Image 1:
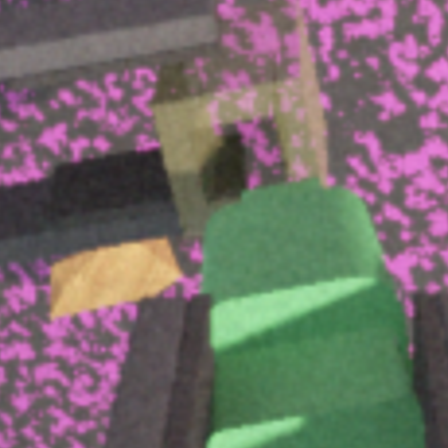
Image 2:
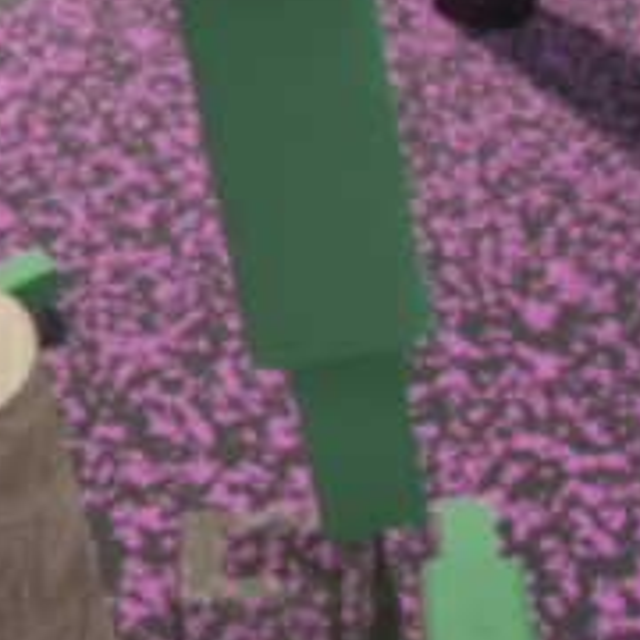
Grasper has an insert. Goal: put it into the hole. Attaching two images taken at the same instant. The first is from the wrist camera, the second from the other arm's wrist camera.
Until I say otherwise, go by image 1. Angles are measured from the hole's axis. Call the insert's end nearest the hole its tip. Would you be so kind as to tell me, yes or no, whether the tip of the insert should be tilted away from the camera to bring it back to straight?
No
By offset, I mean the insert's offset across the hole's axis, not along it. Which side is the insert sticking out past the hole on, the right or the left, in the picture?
right
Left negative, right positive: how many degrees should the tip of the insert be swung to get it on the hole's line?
2°
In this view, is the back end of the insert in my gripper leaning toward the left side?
No
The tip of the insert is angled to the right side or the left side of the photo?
It is angled to the left side.
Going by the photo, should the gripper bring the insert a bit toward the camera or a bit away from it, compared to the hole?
A bit toward the camera, 8.3 mm.
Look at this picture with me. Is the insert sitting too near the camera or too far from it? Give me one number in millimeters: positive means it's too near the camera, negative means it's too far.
-8.3 mm
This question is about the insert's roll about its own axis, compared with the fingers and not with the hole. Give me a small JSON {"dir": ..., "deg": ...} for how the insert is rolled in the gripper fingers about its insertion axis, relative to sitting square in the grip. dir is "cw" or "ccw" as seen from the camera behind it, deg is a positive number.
{"dir": "ccw", "deg": 9}
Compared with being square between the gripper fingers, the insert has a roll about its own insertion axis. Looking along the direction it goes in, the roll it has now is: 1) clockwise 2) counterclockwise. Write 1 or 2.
2
